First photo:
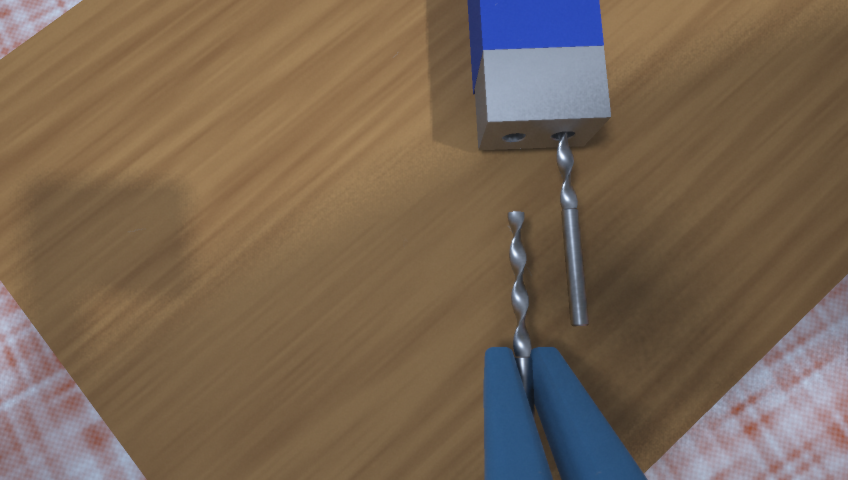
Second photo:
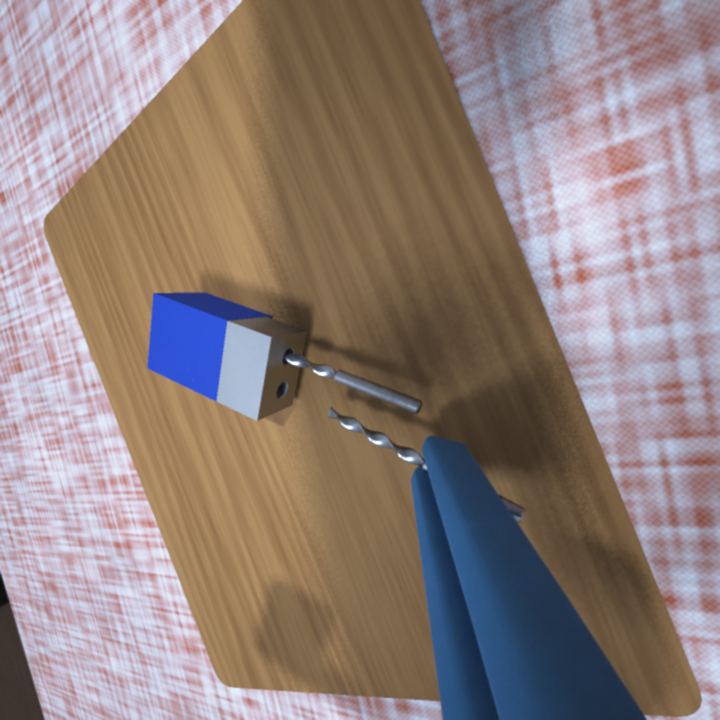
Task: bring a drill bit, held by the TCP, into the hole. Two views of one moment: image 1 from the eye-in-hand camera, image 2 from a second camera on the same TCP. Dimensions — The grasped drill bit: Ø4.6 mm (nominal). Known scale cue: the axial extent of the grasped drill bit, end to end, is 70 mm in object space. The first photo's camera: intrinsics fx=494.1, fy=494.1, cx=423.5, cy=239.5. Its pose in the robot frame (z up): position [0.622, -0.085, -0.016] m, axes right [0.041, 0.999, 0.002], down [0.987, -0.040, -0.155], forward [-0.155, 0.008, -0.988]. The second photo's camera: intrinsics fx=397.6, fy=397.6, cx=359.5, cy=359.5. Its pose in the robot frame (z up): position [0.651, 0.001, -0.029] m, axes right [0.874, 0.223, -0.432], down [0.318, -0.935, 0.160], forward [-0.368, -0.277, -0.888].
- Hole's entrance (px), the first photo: (514, 137)
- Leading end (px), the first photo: (515, 212)
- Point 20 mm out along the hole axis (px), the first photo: (519, 208)
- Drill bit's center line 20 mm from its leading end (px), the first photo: (519, 285)
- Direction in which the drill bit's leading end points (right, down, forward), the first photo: [0.00, -0.97, 0.24]
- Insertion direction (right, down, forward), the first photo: [-0.04, -0.99, 0.16]
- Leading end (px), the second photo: (330, 412)
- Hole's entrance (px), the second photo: (282, 390)
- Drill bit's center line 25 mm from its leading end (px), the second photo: (389, 444)
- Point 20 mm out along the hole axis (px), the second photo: (326, 409)
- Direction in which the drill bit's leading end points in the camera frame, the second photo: [-0.82, -0.37, 0.44]
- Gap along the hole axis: 21.1 mm
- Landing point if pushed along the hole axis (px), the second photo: (283, 391)
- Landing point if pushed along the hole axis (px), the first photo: (510, 139)

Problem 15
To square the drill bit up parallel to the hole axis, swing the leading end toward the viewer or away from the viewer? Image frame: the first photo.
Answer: Toward

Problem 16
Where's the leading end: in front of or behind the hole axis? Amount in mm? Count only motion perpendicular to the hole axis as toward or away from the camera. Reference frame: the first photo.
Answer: 0.7 mm behind

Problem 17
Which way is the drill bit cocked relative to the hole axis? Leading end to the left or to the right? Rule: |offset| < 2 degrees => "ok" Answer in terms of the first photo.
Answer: ok

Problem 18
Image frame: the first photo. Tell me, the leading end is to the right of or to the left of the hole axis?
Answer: Left

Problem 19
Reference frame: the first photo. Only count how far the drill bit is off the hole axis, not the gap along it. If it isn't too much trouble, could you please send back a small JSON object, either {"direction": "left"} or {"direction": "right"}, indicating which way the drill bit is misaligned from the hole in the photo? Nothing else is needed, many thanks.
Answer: {"direction": "left"}
